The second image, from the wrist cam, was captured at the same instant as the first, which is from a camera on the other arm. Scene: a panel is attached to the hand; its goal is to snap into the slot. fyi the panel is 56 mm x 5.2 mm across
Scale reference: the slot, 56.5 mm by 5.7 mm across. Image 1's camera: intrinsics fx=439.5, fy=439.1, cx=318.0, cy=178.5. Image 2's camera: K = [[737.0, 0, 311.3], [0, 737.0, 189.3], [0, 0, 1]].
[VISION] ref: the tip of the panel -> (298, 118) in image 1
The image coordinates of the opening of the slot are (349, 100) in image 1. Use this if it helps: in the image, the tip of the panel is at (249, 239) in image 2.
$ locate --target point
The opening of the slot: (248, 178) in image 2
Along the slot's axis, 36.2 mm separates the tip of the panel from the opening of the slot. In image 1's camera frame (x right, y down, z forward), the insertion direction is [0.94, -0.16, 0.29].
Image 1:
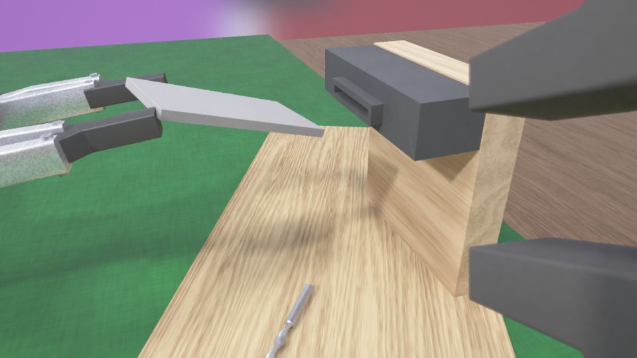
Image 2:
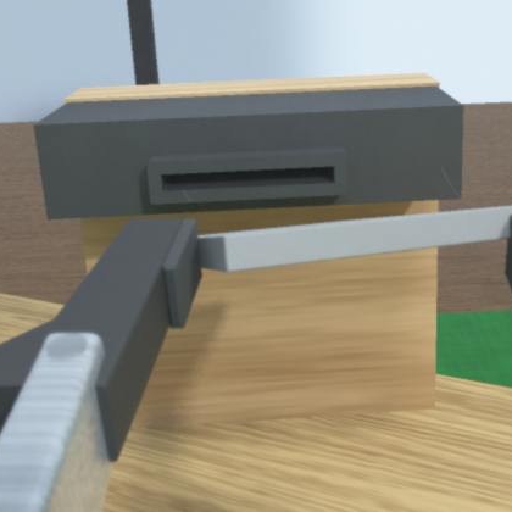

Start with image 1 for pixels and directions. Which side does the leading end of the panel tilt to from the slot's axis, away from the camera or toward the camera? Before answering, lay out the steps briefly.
If it were straight, the panel would be seen about 75° from end-on
It's seen about 53° from end-on
Its rear end leans 75 - 53 = 22° toward the camera, so its leading end points away from the camera
So: Away

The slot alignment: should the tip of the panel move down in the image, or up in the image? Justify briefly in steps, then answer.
Leading end at (298, 118), slot at (349, 100)
Gap along the axis ≈ 36.2 mm
Pushed straight in, it lands at (350, 111)
Its miss has a component of 11.4 px down in the image
Scale that way ≈ 1.52 px/mm
Offset = 11.4 / 1.52 = 7.5 mm
So: Up

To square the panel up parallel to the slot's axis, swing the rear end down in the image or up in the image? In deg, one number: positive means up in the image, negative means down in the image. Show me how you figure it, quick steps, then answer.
Leading end at (298, 118)
50 mm back along its center line: (229, 108)
If it were straight, that would be at (220, 128)
The difference has a component of 18.2 px up in the image
At about 1.71 px/mm, that's 18.2 / 1.71 = 10.6 mm
Its rear end leans asin(10.6 / 50) = 12° that way, so its leading end points down in the image
So: -12

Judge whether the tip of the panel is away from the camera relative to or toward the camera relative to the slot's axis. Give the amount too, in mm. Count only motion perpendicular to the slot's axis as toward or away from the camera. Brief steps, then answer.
Image 1: leading end at (298, 118), slot at (349, 100)
Image 2: leading end at (249, 239), slot at (248, 178)
Let g be the gap along the axis, d the offset away from image 1's camera, and s the offset downward in image 1
s ≈ 7.5 mm
In image 1 it looks 34.2 mm out along the axis: 0.93 g + 0.38 d - 0.01 s = 34.2
In image 2 it looks 2.2 mm across the axis (right is positive): -0.87 d + 0.5 s = 2.2
Solving: g = 36.1 mm, d = 1.8 mm
So: Away, 1.8 mm
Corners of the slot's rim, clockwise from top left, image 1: (334, 84), (368, 109), (367, 118), (334, 92)
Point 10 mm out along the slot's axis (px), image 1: (335, 102)
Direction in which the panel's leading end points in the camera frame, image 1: [0.76, 0.02, 0.65]
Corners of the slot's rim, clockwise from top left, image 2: (160, 174), (334, 166), (334, 182), (162, 191)
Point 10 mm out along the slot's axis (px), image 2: (247, 187)
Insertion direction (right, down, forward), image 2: [-0.05, -0.29, 0.96]
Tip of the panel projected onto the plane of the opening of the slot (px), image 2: (252, 200)

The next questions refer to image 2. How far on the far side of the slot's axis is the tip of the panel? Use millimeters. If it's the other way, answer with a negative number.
7.4

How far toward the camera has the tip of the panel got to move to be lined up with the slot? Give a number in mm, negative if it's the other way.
7.4

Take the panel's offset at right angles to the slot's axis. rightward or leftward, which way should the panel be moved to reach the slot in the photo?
leftward
